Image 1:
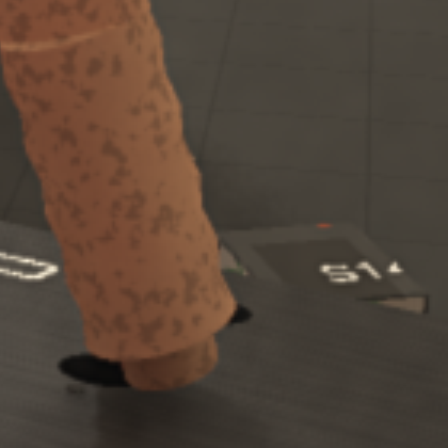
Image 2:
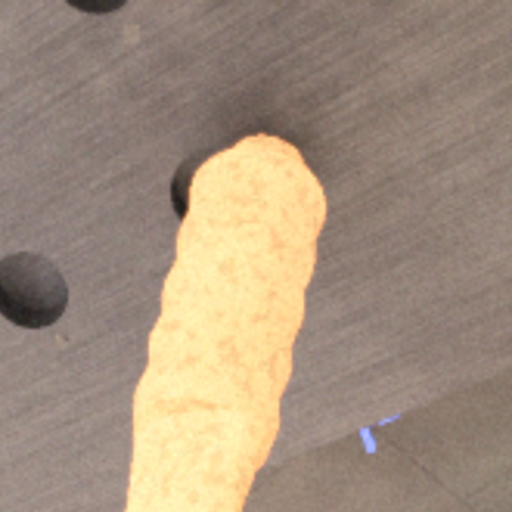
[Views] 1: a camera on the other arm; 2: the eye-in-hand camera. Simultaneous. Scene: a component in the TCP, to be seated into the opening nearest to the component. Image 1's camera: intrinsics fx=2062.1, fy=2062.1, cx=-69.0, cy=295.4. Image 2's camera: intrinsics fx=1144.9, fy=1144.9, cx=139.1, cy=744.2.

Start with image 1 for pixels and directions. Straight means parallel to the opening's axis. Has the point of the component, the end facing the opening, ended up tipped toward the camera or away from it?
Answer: Away from it
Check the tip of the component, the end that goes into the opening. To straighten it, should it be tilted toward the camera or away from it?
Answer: Toward the camera
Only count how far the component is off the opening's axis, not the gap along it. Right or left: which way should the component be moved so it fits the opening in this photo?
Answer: left
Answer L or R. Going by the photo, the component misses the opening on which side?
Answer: R
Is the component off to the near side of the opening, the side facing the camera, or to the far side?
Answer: near
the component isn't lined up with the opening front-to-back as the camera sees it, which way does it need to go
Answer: back, away from the camera
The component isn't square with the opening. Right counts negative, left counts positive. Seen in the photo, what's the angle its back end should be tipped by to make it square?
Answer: -21°
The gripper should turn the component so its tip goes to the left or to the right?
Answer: So the tip goes to the left.
